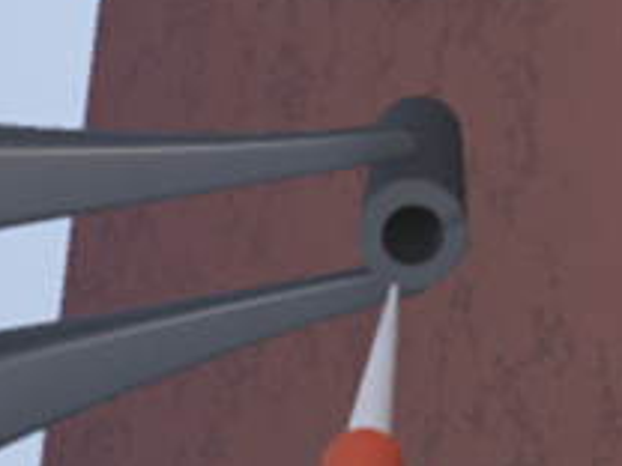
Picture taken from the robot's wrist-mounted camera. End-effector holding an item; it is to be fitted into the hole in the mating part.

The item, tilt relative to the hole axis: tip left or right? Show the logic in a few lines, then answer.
Tip at (395, 288)
30 mm back along its center line: (377, 384)
If it were straight, that would be at (386, 385)
The difference has a component of 9.0 px left
At about 8.32 px/mm, that's 9.0 / 8.32 = 1.1 mm
Its rear end leans asin(1.1 / 30) = 2° that way, so its tip points right
Final answer: right
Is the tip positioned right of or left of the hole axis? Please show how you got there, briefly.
Tip at (395, 288), hole at (412, 234)
Gap along the axis ≈ 16.8 mm
Pushed straight in, it lands at (398, 246)
Its miss has a component of 13.2 px left
Scale that way ≈ 6.4 px/mm
Offset = 13.2 / 6.4 = 2.1 mm
Final answer: left
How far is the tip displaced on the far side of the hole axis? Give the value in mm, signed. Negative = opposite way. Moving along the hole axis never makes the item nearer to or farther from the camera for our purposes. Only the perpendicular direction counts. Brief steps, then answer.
Tip at (395, 288), hole at (412, 234)
Gap along the axis ≈ 16.8 mm
Pushed straight in, it lands at (398, 246)
Its miss has a component of 11.8 px away from the camera
Scale that way ≈ 6.32 px/mm
Offset = 11.8 / 6.32 = 1.9 mm
Final answer: 1.9
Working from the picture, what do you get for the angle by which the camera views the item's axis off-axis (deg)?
22°
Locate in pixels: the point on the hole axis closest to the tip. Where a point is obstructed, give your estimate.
(410, 275)
